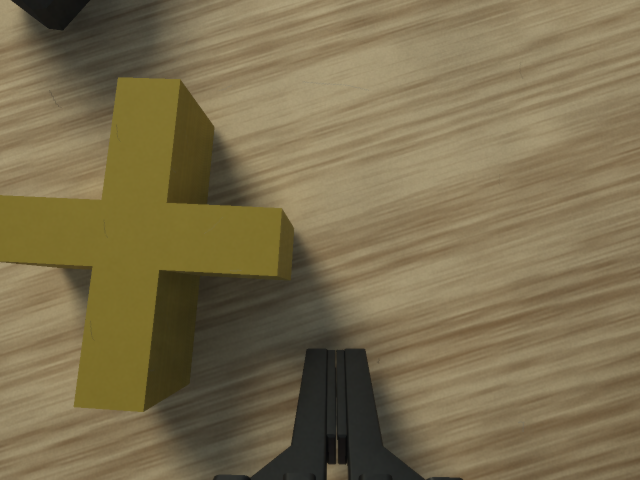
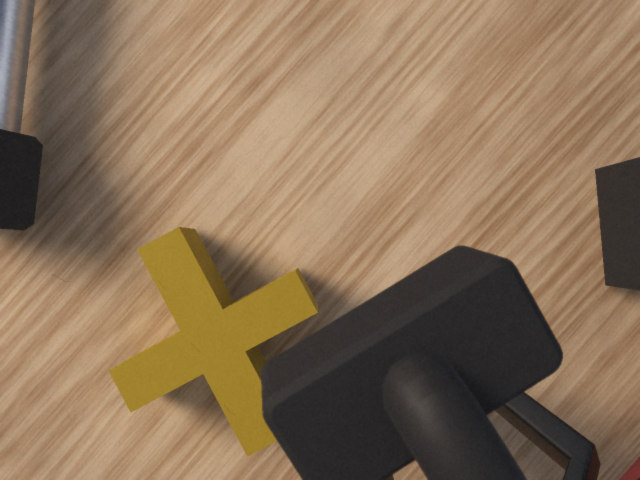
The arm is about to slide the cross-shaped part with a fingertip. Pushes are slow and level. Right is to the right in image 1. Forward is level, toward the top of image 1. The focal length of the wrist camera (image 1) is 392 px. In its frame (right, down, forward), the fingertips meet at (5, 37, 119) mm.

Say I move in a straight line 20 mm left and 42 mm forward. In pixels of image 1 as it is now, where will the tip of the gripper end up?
(271, 228)

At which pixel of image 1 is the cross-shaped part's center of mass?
(156, 242)

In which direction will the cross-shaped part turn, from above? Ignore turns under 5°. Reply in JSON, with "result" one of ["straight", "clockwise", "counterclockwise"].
{"result": "counterclockwise"}
